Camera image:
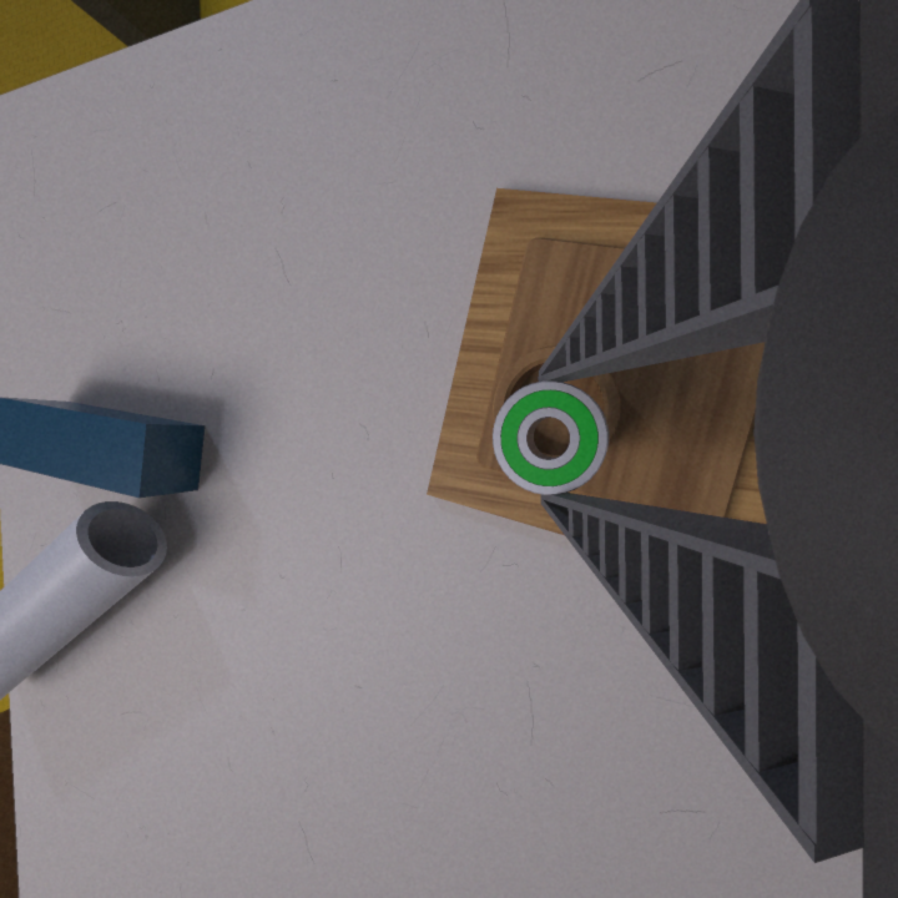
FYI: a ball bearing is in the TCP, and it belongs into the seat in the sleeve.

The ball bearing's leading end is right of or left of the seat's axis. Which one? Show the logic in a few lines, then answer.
Leading end at [553, 436], seat at [554, 408]
Gap along the axis ≈ 17.2 mm
Pushed straight in, it lands at [559, 436]
Its miss has a component of 5.9 px right
Scale that way ≈ 3.46 px/mm
Offset = 5.9 / 3.46 = 1.7 mm
Answer: right
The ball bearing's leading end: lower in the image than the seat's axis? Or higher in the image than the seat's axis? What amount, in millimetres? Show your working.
Leading end at [553, 436], seat at [554, 408]
Gap along the axis ≈ 17.2 mm
Pushed straight in, it lands at [559, 436]
Its miss has a component of 28.3 px down in the image
Scale that way ≈ 3.4 px/mm
Offset = 28.3 / 3.4 = 8.3 mm
Answer: lower, 8.3 mm
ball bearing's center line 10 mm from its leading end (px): [548, 438]
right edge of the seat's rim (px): [604, 407]
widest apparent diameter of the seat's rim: 98 px
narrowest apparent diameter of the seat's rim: 95 px
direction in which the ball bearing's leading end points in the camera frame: [0.33, -0.06, 0.94]
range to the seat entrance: 14.9 cm
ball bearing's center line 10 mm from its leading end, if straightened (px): [549, 436]
